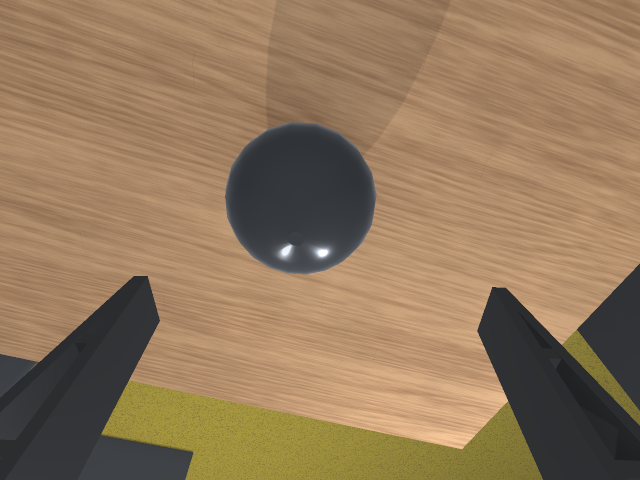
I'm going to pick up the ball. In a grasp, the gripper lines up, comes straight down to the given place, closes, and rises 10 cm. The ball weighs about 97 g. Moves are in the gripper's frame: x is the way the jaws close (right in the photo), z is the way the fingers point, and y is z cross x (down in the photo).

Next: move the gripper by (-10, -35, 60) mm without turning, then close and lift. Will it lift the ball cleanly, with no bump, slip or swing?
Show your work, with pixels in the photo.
Open fingertips: (171, 117) and (424, 125)
Their height above the table: 49 mm
Way in: clear.
Between the pads: nothing. They close 1 mm to the side of it.
Answer: No
